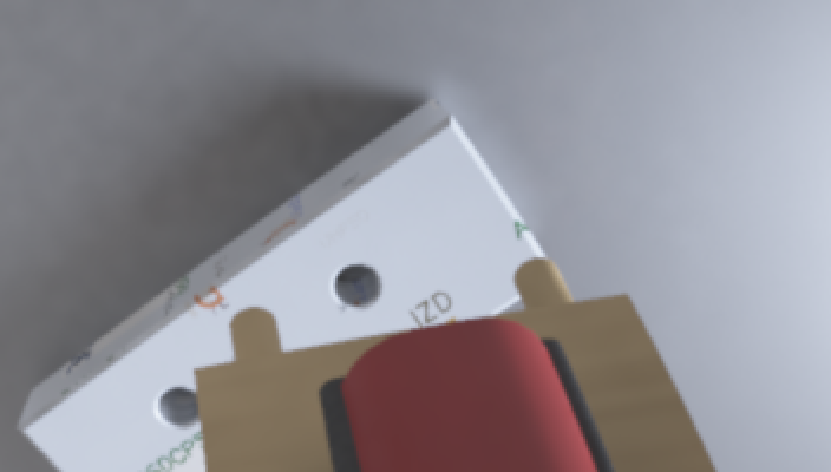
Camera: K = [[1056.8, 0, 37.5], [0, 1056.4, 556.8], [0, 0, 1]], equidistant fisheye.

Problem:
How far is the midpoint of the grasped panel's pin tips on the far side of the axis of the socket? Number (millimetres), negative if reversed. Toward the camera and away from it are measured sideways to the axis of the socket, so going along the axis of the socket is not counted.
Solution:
-16.6
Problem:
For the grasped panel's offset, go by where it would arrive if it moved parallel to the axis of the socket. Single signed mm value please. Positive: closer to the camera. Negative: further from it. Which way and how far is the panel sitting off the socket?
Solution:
16.6
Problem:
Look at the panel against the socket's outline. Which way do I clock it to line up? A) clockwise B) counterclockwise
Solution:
B
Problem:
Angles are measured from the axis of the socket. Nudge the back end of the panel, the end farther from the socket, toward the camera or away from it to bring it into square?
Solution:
Toward the camera
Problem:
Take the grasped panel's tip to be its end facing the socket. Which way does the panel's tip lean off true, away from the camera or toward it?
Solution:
Toward
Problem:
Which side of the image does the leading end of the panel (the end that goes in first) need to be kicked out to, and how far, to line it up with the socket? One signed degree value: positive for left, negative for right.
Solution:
-3°
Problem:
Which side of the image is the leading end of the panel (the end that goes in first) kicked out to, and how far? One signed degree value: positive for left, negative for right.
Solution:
3°
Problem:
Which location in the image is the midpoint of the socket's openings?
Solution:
[265, 348]
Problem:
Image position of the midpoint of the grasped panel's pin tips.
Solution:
[395, 295]
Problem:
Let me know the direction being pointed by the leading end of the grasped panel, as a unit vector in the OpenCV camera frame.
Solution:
[0.02, -0.80, 0.59]
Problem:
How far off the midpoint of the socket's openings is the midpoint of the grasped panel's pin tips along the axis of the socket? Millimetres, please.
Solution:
30.4 mm
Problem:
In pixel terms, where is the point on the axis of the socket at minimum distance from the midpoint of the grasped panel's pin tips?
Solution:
[269, 453]
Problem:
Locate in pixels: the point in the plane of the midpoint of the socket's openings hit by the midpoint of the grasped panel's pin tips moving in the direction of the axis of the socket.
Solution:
[364, 215]
